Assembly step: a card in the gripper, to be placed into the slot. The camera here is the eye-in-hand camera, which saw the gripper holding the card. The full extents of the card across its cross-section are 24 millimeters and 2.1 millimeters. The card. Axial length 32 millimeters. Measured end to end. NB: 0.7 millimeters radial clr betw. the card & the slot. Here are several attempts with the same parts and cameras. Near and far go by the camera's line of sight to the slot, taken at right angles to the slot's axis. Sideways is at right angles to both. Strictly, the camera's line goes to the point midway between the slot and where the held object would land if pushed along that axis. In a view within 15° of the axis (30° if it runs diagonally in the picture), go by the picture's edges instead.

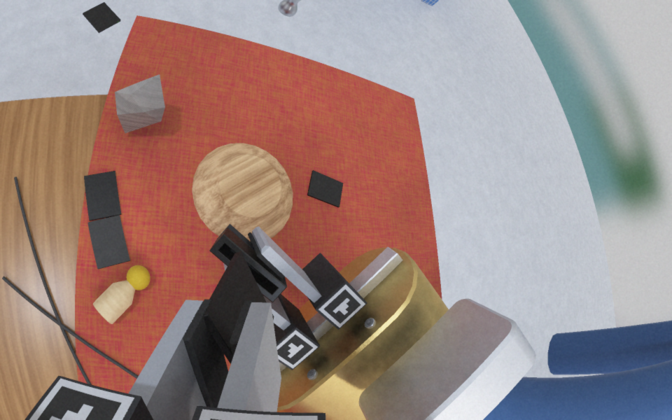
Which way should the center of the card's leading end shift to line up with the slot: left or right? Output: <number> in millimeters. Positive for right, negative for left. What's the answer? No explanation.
-2.6
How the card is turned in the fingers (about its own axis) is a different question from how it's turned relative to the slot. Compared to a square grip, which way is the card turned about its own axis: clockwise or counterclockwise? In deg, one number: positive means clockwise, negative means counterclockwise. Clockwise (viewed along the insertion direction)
-18
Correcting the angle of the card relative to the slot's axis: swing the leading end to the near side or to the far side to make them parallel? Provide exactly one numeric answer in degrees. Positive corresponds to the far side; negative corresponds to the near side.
12
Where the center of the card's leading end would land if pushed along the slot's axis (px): (255, 267)
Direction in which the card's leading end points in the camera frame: [-0.03, -0.30, 0.95]

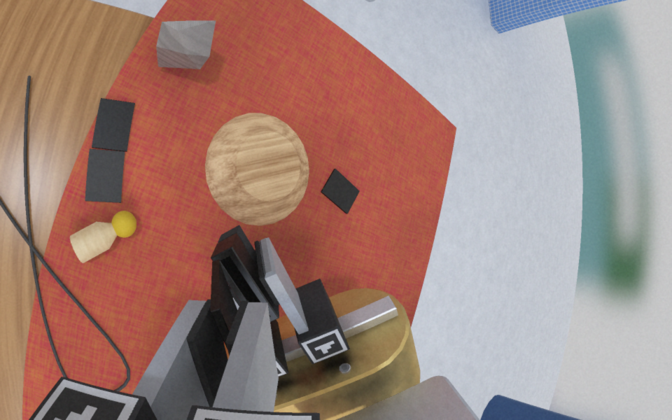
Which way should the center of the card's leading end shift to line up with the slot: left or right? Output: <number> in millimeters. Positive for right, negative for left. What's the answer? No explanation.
5.0
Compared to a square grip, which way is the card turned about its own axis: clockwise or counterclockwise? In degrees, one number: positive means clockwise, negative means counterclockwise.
-12
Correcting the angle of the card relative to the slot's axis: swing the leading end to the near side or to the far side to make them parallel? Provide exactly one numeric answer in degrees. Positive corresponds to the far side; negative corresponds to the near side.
-6
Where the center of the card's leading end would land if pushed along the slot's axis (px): (231, 283)
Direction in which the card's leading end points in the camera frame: [-0.33, -0.18, 0.93]

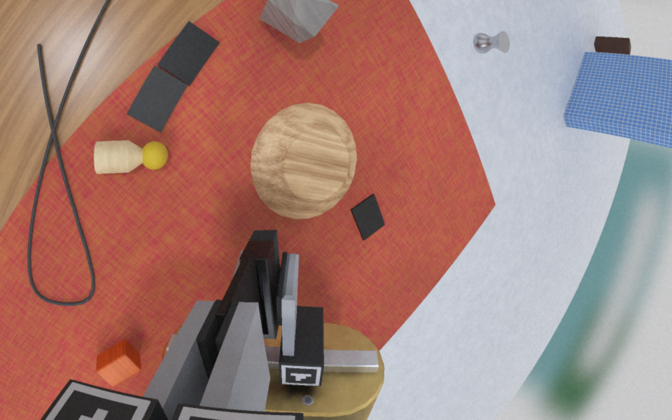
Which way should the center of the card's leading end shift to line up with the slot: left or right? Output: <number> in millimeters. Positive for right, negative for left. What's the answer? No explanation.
2.5
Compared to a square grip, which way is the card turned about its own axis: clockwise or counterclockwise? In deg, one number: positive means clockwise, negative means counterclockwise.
0
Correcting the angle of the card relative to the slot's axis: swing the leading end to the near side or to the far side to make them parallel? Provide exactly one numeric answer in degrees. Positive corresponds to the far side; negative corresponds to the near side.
0
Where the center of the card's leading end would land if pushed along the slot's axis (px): (255, 284)
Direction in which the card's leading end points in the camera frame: [-0.03, -0.30, 0.95]

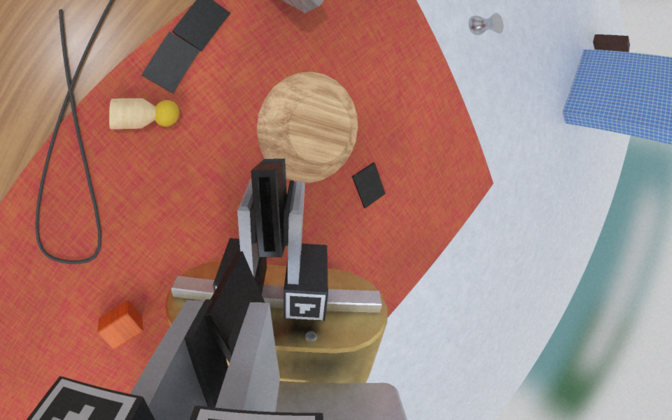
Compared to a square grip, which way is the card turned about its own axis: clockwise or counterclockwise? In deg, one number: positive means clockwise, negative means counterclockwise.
-16
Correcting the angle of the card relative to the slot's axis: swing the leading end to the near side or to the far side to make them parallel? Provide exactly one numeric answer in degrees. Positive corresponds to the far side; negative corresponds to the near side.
0
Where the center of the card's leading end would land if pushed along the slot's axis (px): (263, 262)
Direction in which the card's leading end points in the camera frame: [-0.03, -0.30, 0.95]

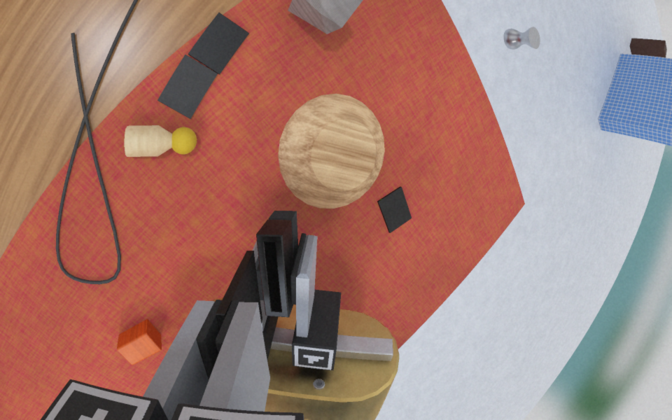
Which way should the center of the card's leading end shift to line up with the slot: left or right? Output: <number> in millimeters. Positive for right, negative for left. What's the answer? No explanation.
3.9
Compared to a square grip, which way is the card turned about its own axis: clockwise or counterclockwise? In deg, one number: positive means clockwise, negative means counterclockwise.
0
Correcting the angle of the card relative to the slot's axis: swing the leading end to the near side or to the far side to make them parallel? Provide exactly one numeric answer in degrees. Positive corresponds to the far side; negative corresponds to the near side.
-3
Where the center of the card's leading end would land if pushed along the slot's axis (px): (261, 275)
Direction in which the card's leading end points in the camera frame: [-0.03, -0.30, 0.95]

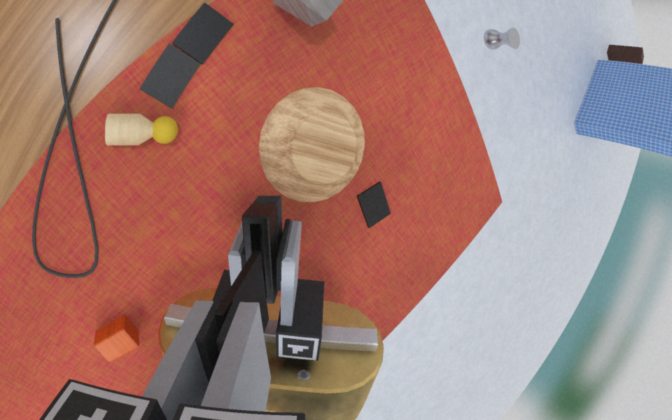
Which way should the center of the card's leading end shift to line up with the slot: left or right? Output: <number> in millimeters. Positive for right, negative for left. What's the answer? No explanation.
-3.9
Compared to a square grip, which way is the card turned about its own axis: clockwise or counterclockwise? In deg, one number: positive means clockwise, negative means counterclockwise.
0
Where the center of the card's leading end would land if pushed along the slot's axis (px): (265, 277)
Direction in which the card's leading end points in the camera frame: [0.04, -0.29, 0.95]

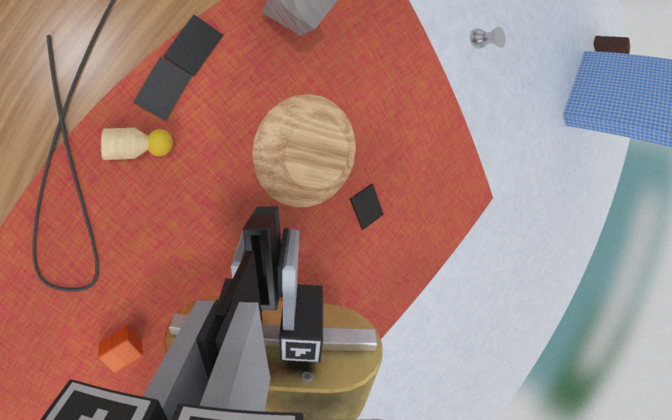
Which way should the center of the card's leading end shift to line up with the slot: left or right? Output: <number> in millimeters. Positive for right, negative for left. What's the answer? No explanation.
0.0
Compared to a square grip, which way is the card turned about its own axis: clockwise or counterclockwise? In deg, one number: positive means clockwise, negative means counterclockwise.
0
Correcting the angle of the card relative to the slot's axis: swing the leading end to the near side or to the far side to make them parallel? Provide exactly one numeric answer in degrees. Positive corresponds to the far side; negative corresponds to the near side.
0
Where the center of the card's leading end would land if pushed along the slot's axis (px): (260, 272)
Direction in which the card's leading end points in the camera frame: [-0.03, -0.30, 0.95]

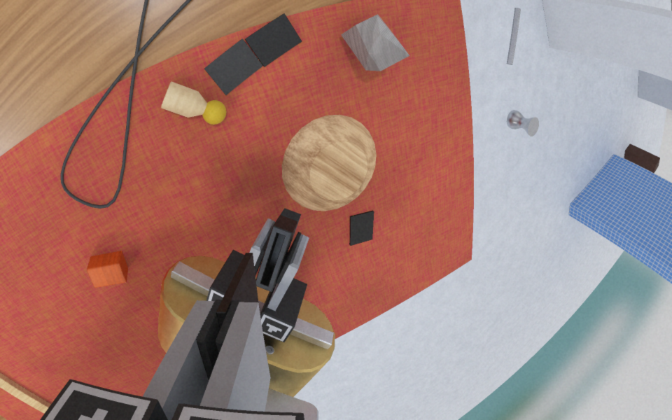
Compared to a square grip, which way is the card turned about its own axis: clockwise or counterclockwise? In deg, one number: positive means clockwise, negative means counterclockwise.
0
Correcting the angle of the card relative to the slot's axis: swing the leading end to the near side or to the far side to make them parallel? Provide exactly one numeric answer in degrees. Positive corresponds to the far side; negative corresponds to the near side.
-5
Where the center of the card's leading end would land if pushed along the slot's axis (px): (279, 240)
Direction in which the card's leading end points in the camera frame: [-0.05, -0.26, 0.96]
